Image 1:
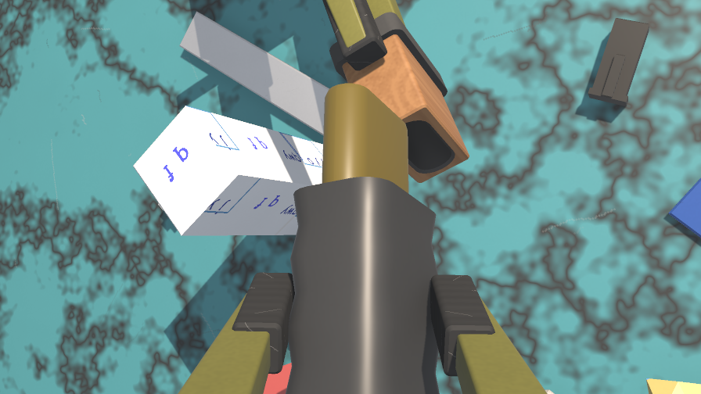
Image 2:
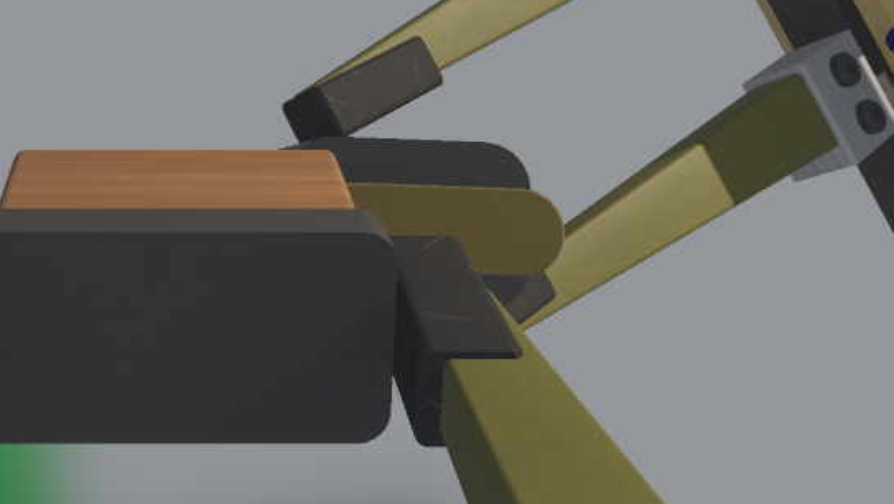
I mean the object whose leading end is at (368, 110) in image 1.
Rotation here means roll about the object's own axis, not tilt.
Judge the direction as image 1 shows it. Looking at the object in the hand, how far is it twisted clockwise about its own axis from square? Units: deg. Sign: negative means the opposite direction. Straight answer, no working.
-29

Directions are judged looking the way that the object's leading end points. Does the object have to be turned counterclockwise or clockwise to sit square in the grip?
Clockwise

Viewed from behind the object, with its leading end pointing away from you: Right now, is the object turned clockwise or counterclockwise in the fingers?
Counterclockwise

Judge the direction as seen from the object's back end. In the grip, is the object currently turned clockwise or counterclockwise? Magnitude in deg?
Counterclockwise, 29°

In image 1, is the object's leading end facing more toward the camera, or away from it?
Away
